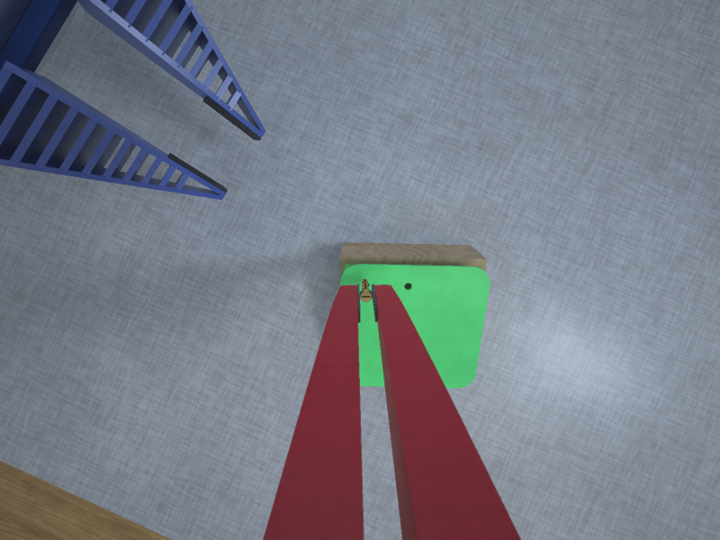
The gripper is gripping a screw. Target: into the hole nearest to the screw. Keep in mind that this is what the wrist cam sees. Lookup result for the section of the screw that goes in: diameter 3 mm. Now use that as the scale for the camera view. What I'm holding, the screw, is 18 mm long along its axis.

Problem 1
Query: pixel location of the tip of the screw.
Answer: [364, 281]
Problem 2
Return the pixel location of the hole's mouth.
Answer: [365, 285]
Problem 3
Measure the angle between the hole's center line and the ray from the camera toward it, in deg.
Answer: 22 degrees
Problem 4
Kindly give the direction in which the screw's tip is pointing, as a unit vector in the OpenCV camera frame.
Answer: [-0.02, -0.33, 0.94]
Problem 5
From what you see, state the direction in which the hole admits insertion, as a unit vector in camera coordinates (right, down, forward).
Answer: [0.02, -0.33, 0.94]
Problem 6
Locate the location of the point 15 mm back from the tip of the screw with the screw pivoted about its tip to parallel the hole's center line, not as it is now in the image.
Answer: [364, 293]
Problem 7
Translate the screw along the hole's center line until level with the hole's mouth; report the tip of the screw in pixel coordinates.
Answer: [364, 279]
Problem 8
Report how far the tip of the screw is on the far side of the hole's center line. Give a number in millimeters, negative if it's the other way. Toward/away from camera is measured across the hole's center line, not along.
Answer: -3.6
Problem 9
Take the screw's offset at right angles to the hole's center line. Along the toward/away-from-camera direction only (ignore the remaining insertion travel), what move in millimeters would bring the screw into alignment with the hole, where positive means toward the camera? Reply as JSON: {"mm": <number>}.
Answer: {"mm": -3.6}
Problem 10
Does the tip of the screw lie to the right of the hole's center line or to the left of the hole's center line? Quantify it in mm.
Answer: Left, 0.4 mm
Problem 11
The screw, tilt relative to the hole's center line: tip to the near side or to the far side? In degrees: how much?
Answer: 0 degrees
